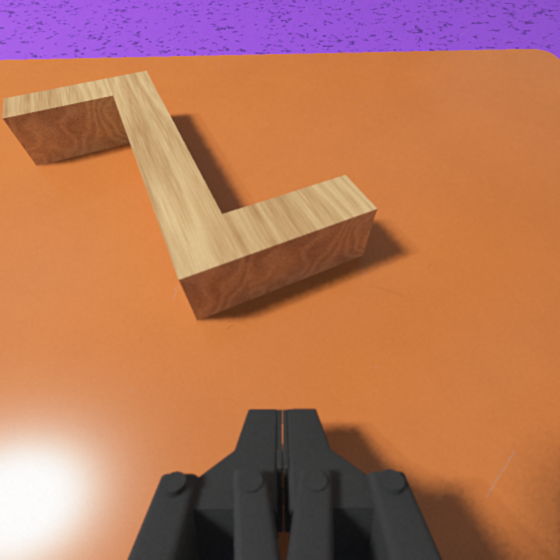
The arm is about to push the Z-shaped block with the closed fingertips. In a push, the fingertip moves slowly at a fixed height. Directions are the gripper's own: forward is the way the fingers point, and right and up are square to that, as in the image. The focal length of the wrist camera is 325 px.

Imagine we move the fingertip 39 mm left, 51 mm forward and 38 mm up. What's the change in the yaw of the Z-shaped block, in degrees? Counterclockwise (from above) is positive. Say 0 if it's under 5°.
0
